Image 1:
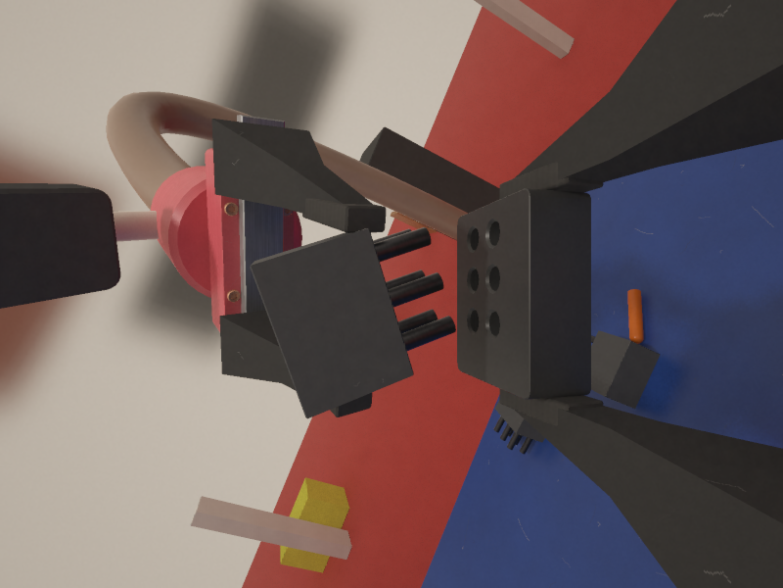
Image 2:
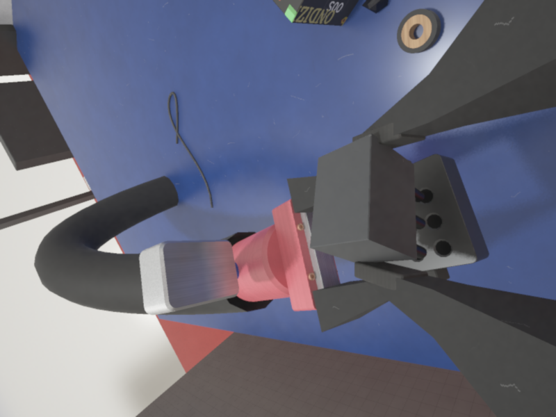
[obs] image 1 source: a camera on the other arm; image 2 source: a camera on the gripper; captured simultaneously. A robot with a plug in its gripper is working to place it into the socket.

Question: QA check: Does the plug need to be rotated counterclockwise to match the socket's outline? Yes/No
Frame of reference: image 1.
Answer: Yes

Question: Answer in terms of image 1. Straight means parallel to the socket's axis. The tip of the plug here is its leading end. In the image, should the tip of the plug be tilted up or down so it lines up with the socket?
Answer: down

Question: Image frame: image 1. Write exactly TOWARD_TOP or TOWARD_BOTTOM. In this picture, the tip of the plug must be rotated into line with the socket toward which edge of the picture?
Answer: TOWARD_BOTTOM

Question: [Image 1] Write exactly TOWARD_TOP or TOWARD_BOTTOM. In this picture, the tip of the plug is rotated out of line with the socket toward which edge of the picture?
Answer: TOWARD_TOP

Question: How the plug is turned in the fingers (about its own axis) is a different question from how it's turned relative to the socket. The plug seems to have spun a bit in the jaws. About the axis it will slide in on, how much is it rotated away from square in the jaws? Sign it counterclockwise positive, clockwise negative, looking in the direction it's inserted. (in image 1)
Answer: 11.4°

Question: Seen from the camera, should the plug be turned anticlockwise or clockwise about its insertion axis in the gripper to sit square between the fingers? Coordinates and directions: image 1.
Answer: Clockwise
